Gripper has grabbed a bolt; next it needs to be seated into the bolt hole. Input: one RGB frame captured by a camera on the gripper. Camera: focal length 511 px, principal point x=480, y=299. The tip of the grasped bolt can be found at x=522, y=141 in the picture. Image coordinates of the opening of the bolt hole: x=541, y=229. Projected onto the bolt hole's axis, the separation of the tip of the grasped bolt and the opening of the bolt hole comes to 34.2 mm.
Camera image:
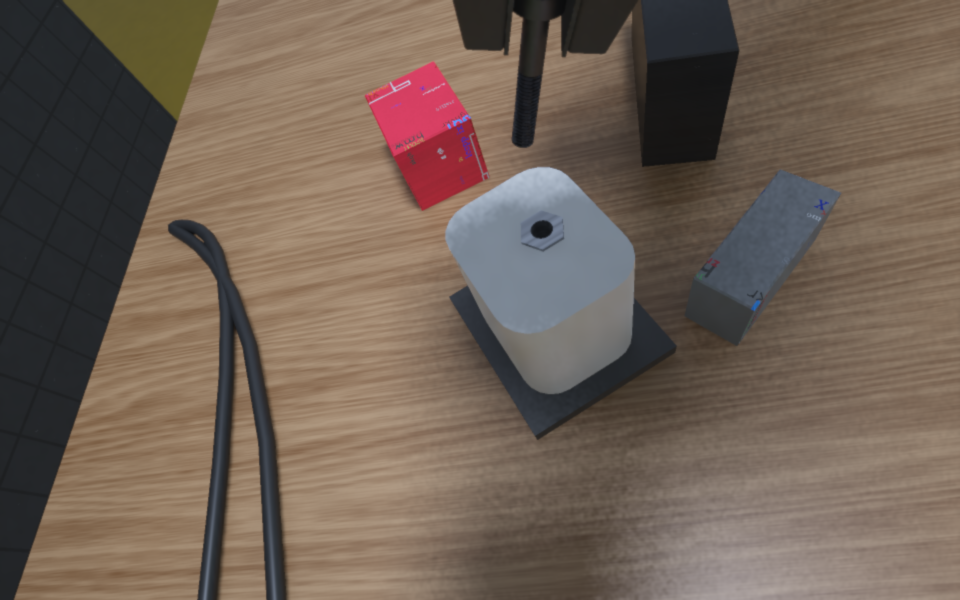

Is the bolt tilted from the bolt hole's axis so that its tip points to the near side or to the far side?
near side

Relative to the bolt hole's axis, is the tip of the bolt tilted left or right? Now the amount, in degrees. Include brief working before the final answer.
Tip at x=522, y=141
20 mm back along its center line: x=532, y=54
If it were straight, that would be at x=504, y=62
The difference has a component of 28.5 px right
At about 5.44 px/mm, that's 28.5 / 5.44 = 5.2 mm
Its upper end leans asin(5.2 / 20) = 15° that way, so its tip points left
Answer: 15° left

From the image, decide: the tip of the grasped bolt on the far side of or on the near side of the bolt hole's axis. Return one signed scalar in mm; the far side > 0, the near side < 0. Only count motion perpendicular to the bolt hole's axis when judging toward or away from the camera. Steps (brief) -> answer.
Tip at x=522, y=141, bolt hole at x=541, y=229
Gap along the axis ≈ 34.2 mm
Pushed straight in, it lands at x=542, y=232
Its miss has a component of 3.5 px to the near side
Scale that way ≈ 2.9 px/mm
Offset = 3.5 / 2.9 = 1.2 mm
Answer: -1.2
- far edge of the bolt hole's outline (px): x=539, y=220
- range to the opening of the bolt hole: 14.4 cm
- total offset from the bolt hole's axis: 1.2 mm
